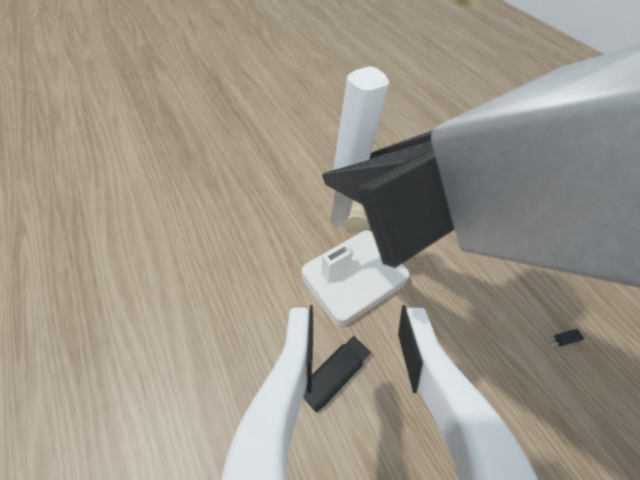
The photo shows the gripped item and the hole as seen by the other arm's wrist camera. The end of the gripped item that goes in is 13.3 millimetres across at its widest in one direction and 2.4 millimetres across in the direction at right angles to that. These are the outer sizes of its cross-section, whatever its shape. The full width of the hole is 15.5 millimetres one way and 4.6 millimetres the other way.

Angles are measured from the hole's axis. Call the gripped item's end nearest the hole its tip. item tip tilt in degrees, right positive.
-3
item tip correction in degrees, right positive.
3
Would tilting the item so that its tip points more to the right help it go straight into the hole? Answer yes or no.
yes
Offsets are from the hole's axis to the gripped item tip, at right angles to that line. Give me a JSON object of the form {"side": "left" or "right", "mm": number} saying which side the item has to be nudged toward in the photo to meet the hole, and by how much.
{"side": "right", "mm": 2.1}
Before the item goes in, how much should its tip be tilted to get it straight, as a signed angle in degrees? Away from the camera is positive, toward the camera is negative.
+2°
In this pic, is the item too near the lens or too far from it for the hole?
Too far
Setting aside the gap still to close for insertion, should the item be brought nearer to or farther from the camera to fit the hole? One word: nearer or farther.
nearer
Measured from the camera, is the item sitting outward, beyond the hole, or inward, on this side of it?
Outward
